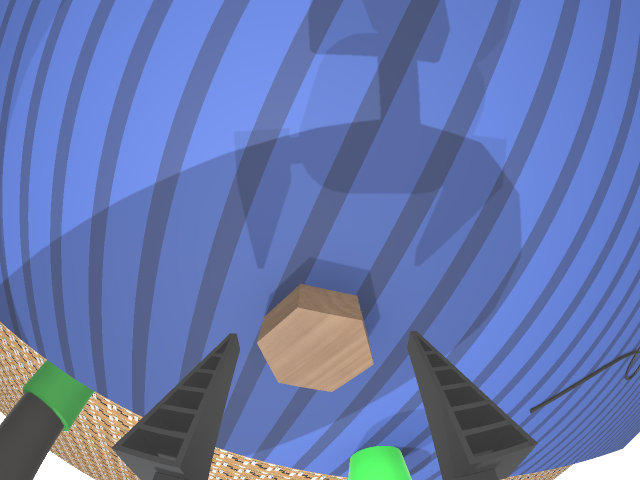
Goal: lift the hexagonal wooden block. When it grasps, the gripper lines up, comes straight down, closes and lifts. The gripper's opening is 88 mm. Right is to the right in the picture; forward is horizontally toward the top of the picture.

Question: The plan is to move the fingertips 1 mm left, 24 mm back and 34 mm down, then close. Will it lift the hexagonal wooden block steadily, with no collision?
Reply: Yes.

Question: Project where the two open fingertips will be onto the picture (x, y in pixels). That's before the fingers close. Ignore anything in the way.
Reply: [254, 336] and [389, 335]

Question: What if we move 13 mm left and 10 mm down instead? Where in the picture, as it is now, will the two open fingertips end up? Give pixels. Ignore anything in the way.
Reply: [220, 328] and [381, 329]

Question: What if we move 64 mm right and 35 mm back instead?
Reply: [358, 388] and [492, 371]

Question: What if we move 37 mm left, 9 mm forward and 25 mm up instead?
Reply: [151, 353] and [341, 364]
